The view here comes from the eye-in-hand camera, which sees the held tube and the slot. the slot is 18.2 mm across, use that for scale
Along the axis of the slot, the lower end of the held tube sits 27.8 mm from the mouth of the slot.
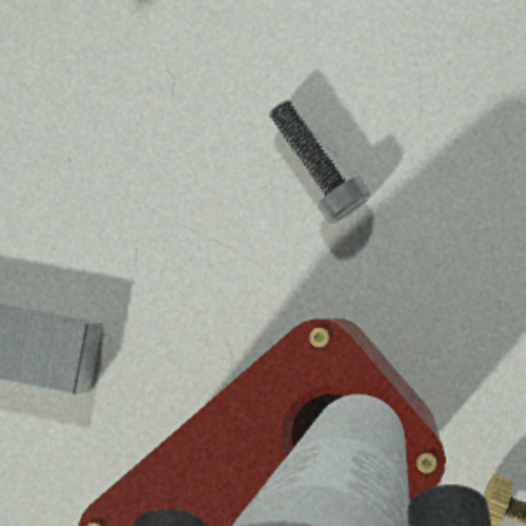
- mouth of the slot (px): x=330, y=435
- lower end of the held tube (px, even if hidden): x=358, y=440
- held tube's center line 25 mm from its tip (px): x=351, y=463
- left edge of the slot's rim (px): x=290, y=435
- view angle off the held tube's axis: 9°
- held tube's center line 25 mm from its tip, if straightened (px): x=350, y=463
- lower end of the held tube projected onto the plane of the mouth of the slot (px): x=365, y=421

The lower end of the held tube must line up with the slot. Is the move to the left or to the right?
left

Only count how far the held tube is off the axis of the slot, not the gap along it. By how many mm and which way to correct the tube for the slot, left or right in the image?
8 mm left

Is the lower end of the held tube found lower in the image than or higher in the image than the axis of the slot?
higher

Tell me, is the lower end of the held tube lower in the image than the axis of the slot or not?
no

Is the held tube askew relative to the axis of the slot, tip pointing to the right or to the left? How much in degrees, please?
0°
